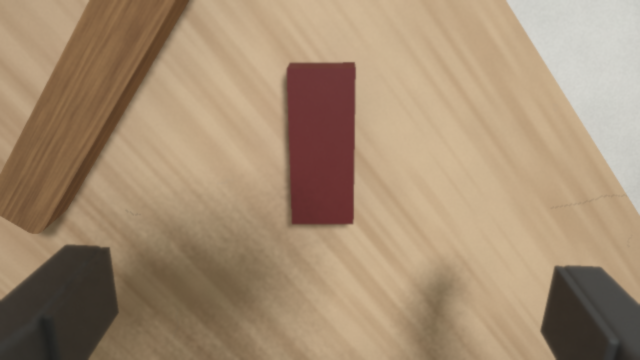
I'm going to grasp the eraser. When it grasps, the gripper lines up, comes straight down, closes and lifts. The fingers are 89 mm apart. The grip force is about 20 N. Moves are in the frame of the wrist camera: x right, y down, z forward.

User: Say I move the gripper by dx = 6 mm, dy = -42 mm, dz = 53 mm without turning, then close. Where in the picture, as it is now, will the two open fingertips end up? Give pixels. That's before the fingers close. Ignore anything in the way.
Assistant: (202, 112) and (491, 122)

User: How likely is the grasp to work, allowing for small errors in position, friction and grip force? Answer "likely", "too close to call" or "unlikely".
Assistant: likely
